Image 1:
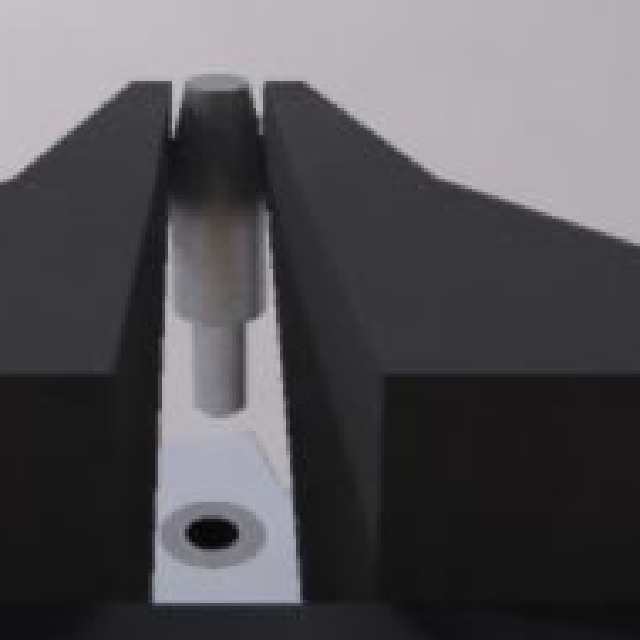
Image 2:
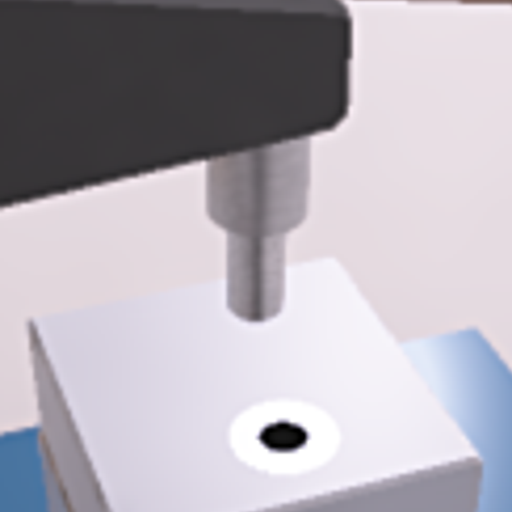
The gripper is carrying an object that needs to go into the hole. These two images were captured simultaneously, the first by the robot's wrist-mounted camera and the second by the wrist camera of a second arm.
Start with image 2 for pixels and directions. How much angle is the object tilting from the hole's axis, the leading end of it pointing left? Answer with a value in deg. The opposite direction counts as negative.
1.3
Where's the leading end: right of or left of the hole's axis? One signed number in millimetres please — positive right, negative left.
-3
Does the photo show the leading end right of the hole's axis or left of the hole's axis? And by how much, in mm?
Left, 3 mm
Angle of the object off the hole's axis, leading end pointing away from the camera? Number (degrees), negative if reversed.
-0.9
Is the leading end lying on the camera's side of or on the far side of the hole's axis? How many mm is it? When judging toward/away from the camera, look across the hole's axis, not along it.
Camera's side, 1 mm
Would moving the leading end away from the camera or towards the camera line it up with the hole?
Away
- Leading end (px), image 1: [220, 408]
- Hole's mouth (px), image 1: [212, 533]
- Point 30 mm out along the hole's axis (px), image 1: [213, 268]
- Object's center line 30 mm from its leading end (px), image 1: [217, 119]
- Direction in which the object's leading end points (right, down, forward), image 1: [0.01, 0.98, 0.21]
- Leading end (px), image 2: [255, 312]
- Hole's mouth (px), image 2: [283, 436]
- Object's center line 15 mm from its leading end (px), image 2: [258, 169]
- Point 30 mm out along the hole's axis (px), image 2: [286, 178]
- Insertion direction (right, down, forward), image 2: [-0.01, 0.74, 0.68]
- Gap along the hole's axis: 16 mm
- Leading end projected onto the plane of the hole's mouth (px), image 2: [256, 443]
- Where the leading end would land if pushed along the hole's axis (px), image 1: [220, 551]
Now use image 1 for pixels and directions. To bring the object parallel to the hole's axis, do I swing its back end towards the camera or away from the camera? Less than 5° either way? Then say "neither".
neither
